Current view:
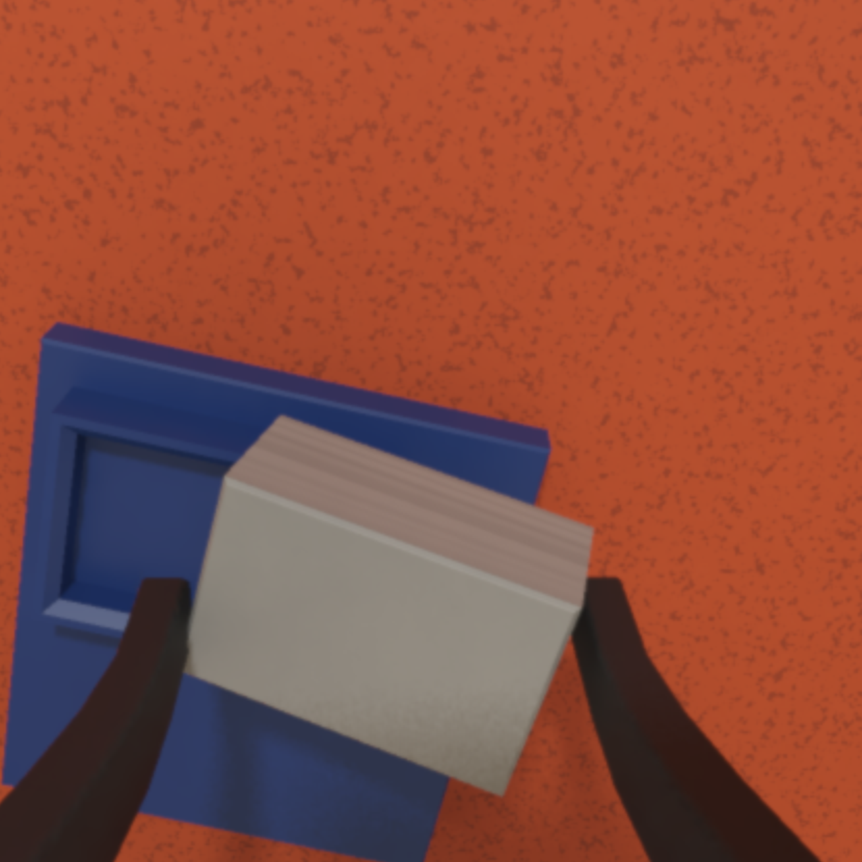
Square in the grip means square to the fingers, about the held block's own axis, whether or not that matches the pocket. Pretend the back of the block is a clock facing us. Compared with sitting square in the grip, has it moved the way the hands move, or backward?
It has moved the way the hands move, 16°.
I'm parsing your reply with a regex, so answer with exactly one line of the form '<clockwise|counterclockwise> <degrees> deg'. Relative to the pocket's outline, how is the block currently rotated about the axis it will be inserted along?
clockwise 3 deg
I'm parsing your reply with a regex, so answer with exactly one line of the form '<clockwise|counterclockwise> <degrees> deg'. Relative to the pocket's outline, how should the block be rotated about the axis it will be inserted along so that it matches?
counterclockwise 3 deg
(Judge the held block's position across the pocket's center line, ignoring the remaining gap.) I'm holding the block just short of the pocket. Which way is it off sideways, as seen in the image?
Right.
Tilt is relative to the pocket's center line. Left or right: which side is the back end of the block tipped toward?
Left
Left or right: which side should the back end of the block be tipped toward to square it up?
Right
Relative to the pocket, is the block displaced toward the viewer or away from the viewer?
Toward the viewer
